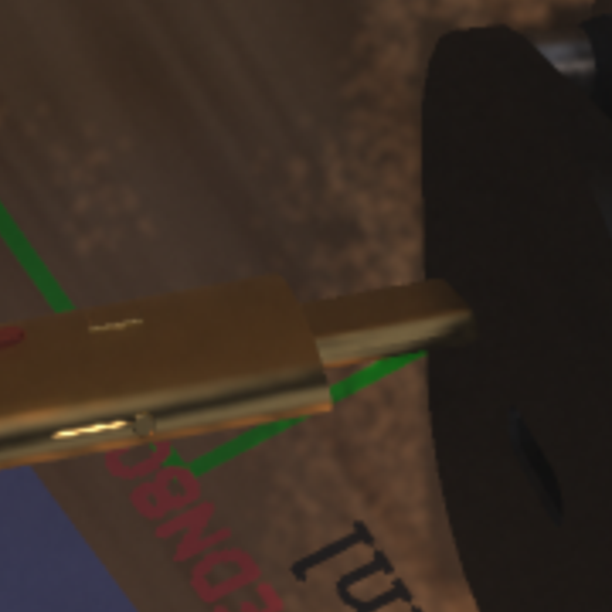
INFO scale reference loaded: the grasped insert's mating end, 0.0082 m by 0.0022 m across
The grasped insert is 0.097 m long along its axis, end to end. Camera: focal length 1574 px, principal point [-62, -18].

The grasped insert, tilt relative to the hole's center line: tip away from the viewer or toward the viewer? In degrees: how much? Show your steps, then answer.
If it were straight, the grasped insert would be seen about 76° from end-on
It's seen about 79° from end-on
Its tail end leans 79 - 76 = 3° away from the viewer, so its tip points toward the viewer
So: 3° toward
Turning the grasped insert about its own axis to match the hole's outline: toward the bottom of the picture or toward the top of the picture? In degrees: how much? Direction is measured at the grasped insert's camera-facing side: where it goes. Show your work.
Across its tip, its midline runs from [456, 291] to [462, 325]
Matched to the hole, that would run from [457, 293] to [461, 323]
So it's rolled about 14° toward the top of the picture
So: 14° down
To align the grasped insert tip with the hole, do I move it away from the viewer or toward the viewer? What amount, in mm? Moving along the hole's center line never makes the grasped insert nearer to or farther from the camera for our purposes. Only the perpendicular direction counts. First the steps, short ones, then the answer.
Tip at [459, 308], hole at [534, 464]
Gap along the axis ≈ 4.4 mm
Pushed straight in, it lands at [532, 301]
Its miss has a component of 29.4 px toward the viewer
Scale that way ≈ 4.79 px/mm
Offset = 29.4 / 4.79 = 6.1 mm
So: 6.1 mm away
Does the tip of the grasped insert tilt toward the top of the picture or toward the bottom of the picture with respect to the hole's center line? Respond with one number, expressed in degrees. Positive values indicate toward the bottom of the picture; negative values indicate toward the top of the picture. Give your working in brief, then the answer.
Tip at [459, 308]
20 mm back along its center line: [134, 367]
If it were straight, that would be at [130, 340]
The difference has a component of 25.9 px toward the bottom of the picture
At about 16.75 px/mm, that's 25.9 / 16.75 = 1.5 mm
Its tail end leans asin(1.5 / 20) = 4° that way, so its tip points toward the top of the picture
So: -4
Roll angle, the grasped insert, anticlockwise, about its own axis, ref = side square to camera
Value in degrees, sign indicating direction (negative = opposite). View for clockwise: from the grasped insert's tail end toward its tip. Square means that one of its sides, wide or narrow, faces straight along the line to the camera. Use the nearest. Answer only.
-18
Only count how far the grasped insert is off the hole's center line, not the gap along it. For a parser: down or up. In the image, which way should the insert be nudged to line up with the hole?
down
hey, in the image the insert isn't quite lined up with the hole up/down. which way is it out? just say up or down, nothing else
up
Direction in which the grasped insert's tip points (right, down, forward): [0.98, -0.20, -0.07]
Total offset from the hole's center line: 11.4 mm
